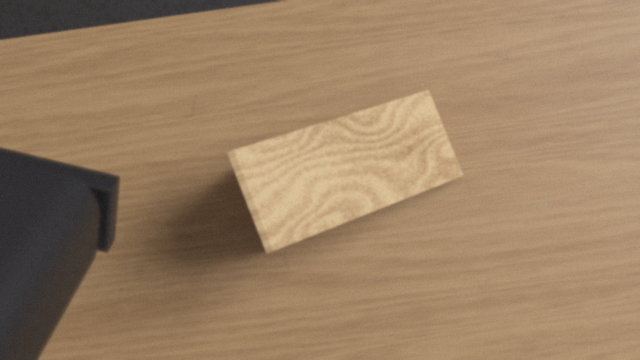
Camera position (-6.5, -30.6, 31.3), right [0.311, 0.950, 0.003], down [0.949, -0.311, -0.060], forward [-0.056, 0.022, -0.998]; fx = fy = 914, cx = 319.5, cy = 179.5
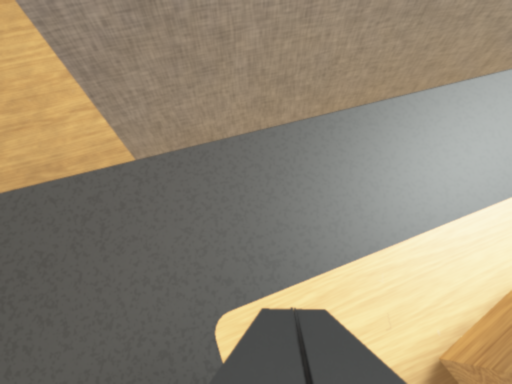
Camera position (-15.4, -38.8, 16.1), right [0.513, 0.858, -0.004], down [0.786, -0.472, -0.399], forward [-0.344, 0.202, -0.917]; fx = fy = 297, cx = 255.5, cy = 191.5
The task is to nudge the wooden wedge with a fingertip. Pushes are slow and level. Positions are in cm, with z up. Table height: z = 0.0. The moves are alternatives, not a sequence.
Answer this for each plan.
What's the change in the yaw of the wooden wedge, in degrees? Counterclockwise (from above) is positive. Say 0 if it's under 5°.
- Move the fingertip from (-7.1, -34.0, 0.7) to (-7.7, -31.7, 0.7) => 0
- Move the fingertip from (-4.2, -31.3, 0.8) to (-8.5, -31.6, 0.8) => -38
